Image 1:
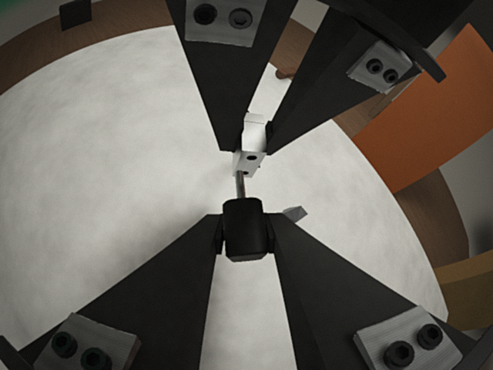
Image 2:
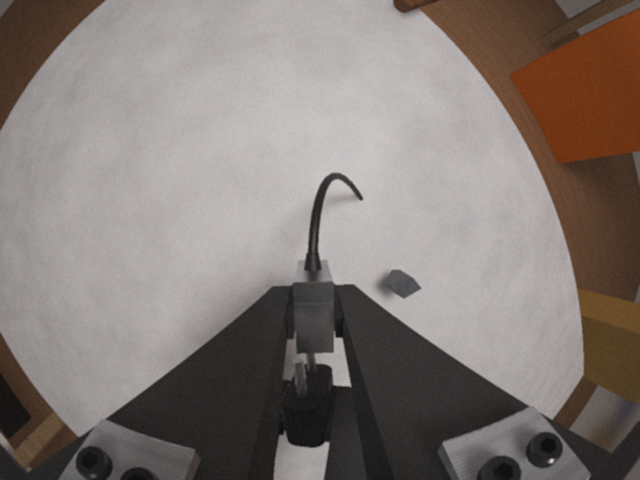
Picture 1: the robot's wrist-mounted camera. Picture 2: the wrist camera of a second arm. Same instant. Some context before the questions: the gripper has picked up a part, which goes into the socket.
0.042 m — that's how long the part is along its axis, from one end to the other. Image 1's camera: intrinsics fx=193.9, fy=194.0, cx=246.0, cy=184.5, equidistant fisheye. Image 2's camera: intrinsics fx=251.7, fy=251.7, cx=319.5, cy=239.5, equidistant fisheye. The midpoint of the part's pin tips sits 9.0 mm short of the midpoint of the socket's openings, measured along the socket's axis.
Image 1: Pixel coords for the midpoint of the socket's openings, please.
(247, 166)
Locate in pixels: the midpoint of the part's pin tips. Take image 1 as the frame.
(239, 180)
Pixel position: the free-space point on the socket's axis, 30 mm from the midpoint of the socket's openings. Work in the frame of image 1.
(249, 218)
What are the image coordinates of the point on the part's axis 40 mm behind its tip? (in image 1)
(246, 255)
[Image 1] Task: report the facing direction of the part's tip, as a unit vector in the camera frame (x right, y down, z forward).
[-0.10, -0.89, 0.44]
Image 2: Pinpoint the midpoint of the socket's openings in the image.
(314, 331)
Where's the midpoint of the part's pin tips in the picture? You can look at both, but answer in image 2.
(303, 349)
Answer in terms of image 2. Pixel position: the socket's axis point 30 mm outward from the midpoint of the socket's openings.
(316, 387)
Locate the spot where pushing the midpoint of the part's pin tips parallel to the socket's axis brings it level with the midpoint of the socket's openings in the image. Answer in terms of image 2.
(302, 331)
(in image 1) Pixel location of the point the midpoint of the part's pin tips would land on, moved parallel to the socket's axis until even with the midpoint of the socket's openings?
(239, 165)
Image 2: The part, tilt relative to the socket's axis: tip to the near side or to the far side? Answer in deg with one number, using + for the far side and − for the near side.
+6
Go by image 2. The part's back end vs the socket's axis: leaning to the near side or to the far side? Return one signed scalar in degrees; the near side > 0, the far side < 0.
+6
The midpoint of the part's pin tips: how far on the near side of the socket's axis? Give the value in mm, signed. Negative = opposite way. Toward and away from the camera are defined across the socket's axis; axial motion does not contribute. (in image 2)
-0.7
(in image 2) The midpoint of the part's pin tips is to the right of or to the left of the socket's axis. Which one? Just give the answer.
left
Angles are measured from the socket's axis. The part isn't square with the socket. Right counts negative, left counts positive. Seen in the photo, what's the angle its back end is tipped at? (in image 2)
-3°
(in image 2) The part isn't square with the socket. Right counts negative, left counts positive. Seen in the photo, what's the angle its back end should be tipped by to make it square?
3°
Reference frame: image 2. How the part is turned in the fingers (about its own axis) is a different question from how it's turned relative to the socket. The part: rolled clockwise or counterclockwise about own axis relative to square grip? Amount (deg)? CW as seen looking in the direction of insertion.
0°
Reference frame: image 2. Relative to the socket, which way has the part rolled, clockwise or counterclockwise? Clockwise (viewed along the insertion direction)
counterclockwise
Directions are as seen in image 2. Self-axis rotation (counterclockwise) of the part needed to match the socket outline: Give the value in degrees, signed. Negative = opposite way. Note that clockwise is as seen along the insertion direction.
-12
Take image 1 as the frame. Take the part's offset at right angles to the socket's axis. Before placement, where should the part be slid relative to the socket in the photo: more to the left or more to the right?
It should be slid more to the right.
